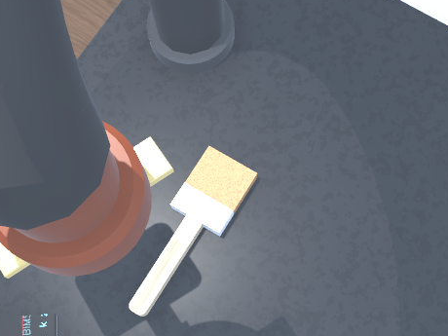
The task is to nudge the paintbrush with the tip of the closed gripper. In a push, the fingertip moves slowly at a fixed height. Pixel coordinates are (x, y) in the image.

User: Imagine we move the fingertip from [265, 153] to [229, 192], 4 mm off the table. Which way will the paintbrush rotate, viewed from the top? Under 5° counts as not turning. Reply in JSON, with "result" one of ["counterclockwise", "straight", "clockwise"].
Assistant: {"result": "straight"}
